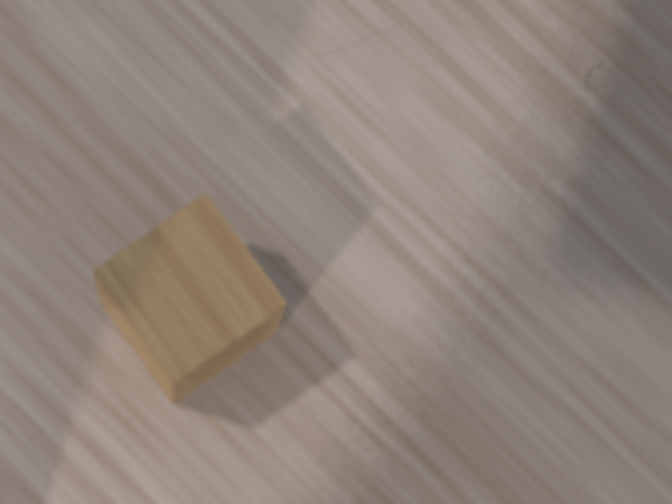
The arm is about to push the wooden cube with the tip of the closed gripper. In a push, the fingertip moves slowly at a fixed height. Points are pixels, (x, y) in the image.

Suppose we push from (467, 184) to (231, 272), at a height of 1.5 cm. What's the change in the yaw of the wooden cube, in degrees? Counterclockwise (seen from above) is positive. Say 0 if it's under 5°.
0
